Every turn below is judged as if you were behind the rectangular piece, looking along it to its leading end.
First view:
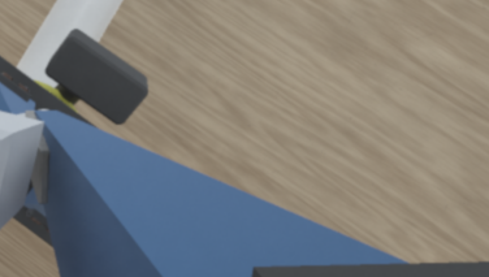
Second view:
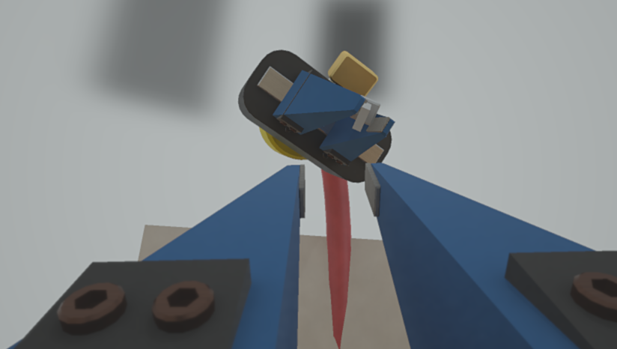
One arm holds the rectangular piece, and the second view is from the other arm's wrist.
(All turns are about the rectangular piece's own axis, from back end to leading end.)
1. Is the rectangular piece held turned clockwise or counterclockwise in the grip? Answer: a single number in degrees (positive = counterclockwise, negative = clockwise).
-14
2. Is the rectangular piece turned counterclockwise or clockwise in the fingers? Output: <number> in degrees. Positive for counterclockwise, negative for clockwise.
-14
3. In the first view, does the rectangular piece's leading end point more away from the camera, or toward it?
away
